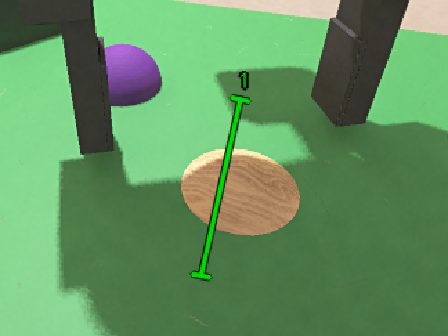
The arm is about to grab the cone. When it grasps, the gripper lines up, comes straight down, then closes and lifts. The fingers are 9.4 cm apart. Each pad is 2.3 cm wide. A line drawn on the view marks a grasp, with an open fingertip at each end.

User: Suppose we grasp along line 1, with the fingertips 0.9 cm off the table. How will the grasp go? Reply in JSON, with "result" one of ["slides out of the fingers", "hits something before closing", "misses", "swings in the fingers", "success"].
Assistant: {"result": "slides out of the fingers"}
